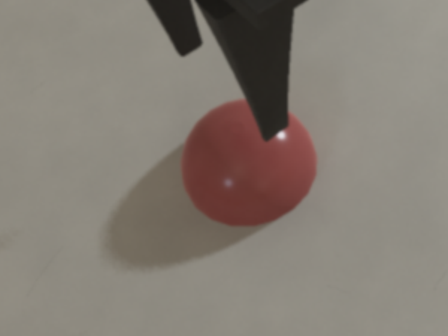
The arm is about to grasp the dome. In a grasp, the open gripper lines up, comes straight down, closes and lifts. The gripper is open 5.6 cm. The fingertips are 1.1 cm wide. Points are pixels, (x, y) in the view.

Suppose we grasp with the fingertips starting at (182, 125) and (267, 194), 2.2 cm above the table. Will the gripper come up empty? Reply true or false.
true
